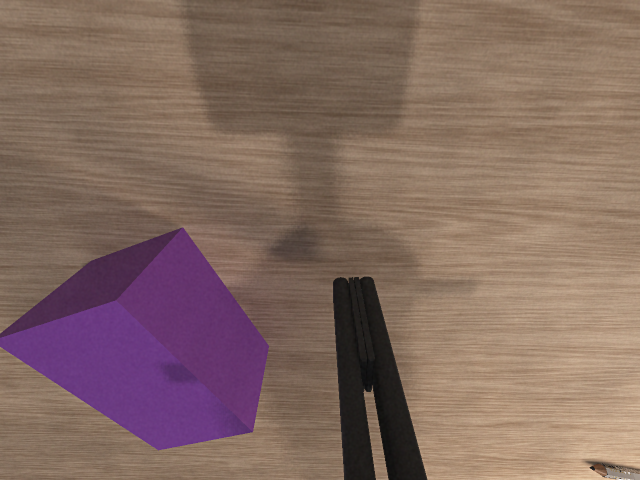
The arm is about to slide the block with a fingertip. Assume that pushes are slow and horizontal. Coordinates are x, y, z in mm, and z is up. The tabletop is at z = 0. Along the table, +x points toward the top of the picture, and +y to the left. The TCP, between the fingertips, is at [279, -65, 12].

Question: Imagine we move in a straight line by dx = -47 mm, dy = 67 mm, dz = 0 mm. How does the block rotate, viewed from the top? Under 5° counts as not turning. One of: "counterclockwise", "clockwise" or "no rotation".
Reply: clockwise

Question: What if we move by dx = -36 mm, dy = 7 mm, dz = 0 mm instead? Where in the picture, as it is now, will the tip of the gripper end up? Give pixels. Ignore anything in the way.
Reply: [332, 352]
